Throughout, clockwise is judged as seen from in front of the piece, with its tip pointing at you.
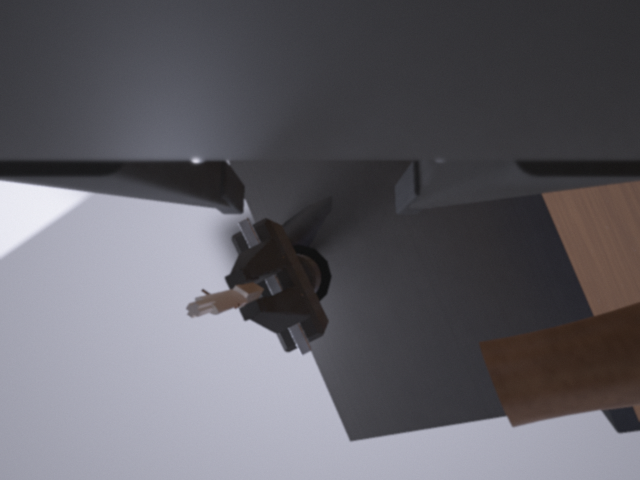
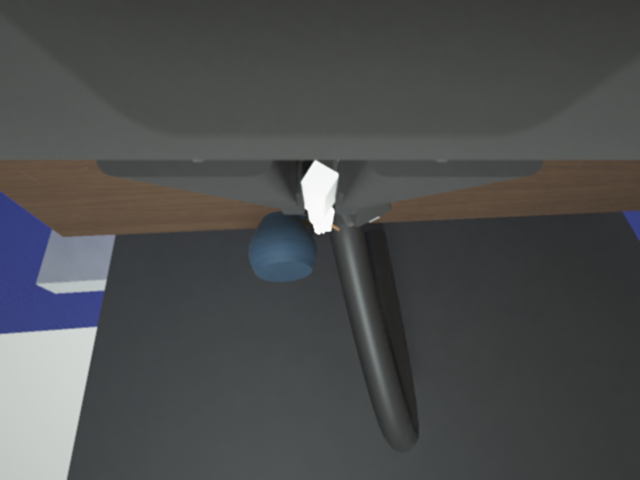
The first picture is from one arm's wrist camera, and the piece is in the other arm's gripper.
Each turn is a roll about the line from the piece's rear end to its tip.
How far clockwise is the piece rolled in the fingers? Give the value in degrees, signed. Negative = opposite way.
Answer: -31.1
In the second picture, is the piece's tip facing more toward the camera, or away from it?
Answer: away
